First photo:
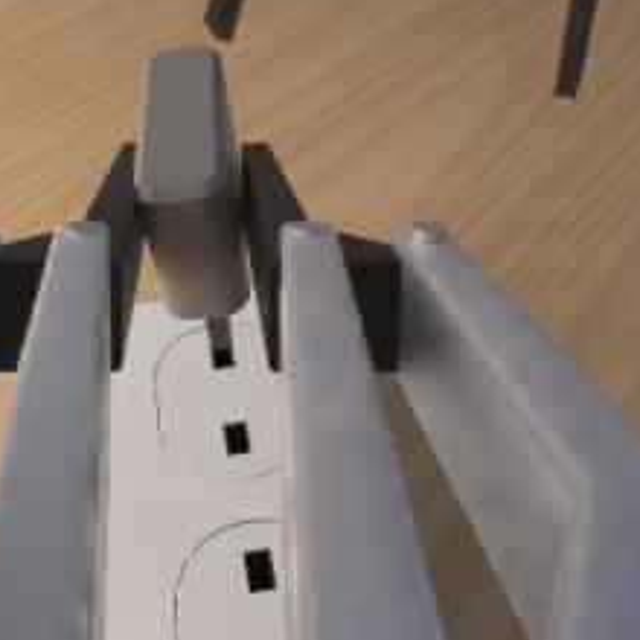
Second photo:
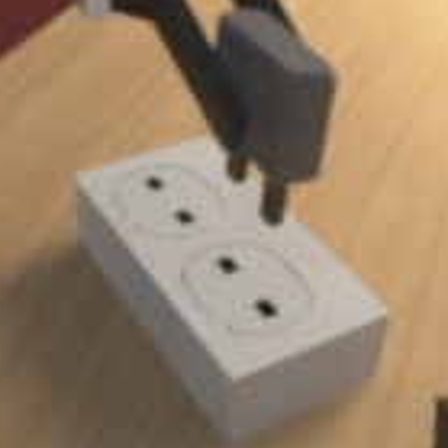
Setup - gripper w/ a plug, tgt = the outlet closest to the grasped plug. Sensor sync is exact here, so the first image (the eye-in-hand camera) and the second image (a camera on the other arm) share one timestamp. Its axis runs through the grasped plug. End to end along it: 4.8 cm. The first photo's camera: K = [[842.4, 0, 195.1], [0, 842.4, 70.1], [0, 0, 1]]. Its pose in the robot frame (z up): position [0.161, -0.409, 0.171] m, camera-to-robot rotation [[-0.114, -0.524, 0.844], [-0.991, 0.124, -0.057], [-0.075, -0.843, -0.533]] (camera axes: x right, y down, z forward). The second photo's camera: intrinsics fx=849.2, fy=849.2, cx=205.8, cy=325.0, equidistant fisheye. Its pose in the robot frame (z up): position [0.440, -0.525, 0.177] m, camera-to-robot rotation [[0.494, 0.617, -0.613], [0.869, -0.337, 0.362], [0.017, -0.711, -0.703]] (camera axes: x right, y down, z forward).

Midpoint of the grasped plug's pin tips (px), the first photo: [220, 293]
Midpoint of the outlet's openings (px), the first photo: [229, 394]
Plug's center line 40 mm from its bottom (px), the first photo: [187, 143]
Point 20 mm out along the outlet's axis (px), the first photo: [224, 335]
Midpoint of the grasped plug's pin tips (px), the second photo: [252, 199]
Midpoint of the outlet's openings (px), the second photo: [246, 286]
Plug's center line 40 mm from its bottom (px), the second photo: [271, 66]
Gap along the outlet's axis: 32.4 mm
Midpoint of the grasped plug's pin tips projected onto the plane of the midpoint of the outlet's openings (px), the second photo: [246, 286]
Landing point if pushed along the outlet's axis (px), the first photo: [229, 394]

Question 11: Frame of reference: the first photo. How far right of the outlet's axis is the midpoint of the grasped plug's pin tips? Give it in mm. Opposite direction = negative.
0.0

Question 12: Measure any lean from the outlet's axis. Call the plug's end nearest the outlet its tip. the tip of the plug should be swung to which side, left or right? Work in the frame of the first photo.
left

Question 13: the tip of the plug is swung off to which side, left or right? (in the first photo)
right

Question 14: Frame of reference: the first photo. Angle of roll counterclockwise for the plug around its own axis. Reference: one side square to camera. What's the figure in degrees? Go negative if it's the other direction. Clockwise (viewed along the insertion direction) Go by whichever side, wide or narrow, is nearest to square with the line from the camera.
-8

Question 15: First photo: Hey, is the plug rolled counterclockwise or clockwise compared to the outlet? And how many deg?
Clockwise, 7 degrees

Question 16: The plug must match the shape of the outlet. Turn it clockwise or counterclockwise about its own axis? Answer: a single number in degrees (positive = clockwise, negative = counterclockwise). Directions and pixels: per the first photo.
-7

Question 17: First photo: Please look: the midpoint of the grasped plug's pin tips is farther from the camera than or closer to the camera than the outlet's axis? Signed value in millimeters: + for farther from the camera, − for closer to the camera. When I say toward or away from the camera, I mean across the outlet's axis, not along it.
0.1
